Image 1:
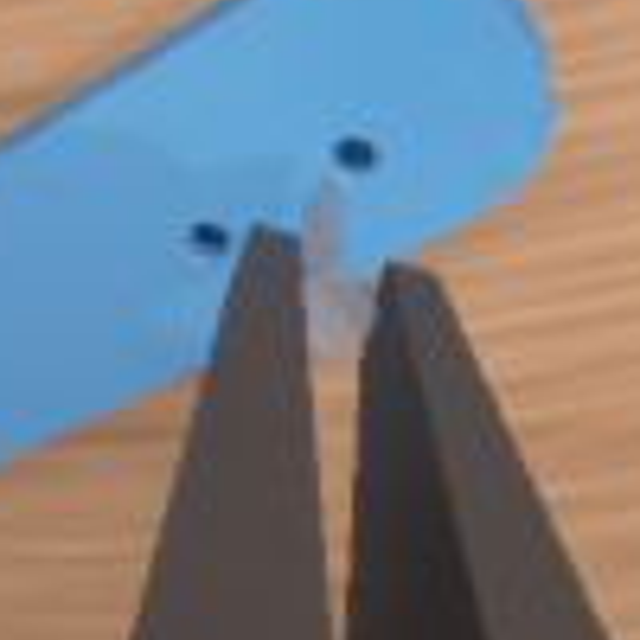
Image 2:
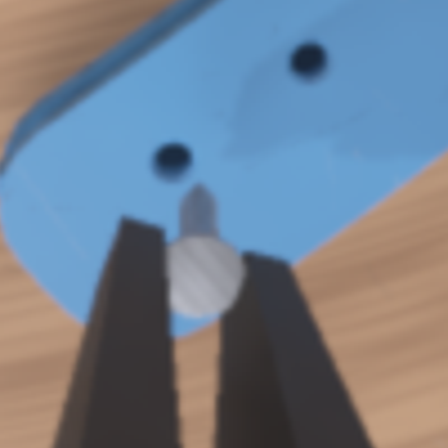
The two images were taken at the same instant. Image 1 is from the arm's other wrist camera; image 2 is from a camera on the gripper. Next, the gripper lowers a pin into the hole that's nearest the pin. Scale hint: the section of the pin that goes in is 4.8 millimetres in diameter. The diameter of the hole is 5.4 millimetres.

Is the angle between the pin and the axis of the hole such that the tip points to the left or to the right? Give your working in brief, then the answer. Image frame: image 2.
Tip at [198, 184]
20 mm back along its center line: [198, 244]
If it were straight, that would be at [218, 249]
The difference has a component of 17.2 px to the left
At about 8.34 px/mm, that's 17.2 / 8.34 = 2.1 mm
Its rear end leans asin(2.1 / 20) = 6° that way, so its tip points to the right
So: Right
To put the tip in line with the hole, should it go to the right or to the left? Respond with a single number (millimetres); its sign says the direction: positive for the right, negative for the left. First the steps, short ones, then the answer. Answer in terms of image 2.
Tip at [198, 184], hole at [174, 161]
Gap along the axis ≈ 6.3 mm
Pushed straight in, it lands at [193, 166]
Its miss has a component of 17.4 px to the right
Scale that way ≈ 7.2 px/mm
Offset = 17.4 / 7.2 = 2.4 mm
So: -2.4
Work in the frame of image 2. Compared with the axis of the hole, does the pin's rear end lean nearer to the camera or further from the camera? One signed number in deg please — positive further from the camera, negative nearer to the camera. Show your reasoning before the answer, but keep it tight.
Tip at [198, 184]
20 mm back along its center line: [198, 244]
If it were straight, that would be at [218, 249]
The difference has a component of 9.6 px nearer to the camera
At about 7.1 px/mm, that's 9.6 / 7.1 = 1.4 mm
Its rear end leans asin(1.4 / 20) = 4° that way, so its tip points further from the camera
So: -4
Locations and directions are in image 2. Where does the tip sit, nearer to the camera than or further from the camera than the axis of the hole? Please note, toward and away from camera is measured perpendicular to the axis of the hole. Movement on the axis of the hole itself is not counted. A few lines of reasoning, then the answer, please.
Image 2: tip at [198, 184], hole at [174, 161]
Image 1: tip at [325, 175], hole at [353, 159]
Let g be the gap along the axis, d the offset away from image 2's camera, and s the offset to the right in image 2
s ≈ 2.4 mm
In image 2 it looks 3.9 mm out along the axis: 0.4 g + 0.91 d - 0.01 s = 3.9
In image 1 it looks 2.6 mm out along the axis: 0.47 g - 0.8 d + 0.37 s = 2.6
Solving: g = 6.3 mm, d = 1.6 mm
So: Further
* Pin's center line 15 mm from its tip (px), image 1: [325, 241]
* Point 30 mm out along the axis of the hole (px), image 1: [324, 283]
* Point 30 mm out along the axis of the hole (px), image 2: [199, 257]
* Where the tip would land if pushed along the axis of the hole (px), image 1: [331, 152]
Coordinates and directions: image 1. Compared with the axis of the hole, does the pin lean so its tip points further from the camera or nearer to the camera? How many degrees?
1 deg nearer
